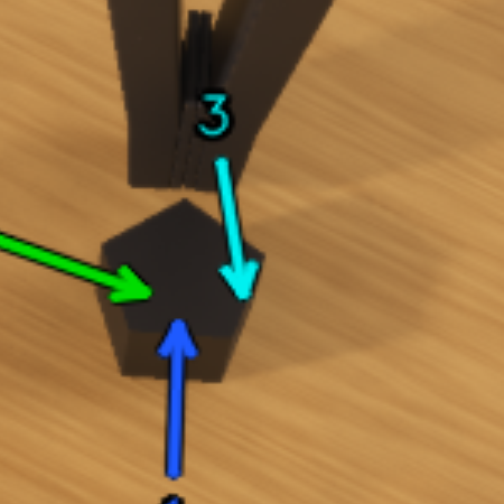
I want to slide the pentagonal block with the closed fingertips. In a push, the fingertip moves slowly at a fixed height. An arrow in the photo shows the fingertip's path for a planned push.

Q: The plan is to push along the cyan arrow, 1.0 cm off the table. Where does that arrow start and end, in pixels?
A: From [221, 162] to [243, 294]

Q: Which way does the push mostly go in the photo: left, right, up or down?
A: down

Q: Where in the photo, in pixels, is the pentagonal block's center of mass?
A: [178, 296]

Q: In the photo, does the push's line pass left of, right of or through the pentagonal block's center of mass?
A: Right of it

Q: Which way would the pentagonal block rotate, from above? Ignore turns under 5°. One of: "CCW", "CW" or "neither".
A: CW
